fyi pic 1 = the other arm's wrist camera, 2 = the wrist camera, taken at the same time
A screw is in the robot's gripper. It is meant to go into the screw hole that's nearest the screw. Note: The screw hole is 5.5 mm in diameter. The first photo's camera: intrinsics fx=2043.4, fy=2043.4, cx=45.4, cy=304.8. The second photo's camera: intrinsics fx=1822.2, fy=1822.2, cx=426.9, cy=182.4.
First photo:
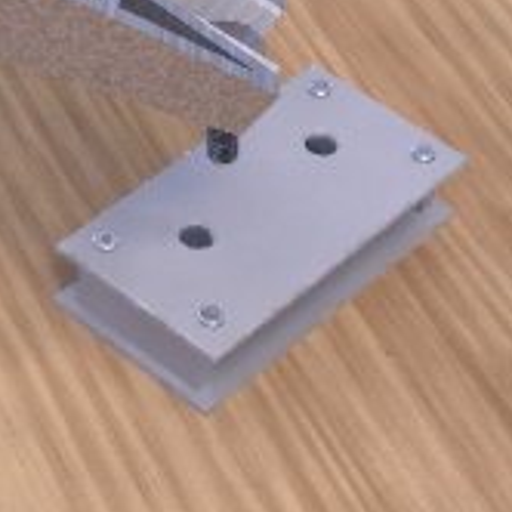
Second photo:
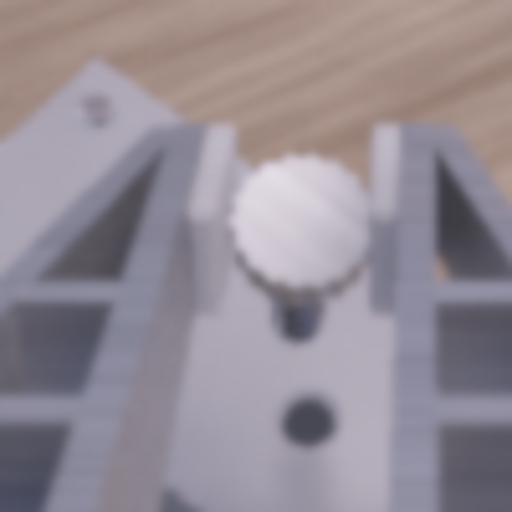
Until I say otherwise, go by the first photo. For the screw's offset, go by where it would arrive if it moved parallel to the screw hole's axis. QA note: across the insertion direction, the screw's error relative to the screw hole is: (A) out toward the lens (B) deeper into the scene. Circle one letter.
B
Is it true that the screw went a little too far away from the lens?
Yes
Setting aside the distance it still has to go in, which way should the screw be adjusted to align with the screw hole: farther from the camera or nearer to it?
Nearer
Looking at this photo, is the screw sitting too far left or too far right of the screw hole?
It's sitting too far right.
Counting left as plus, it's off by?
-2.3 mm
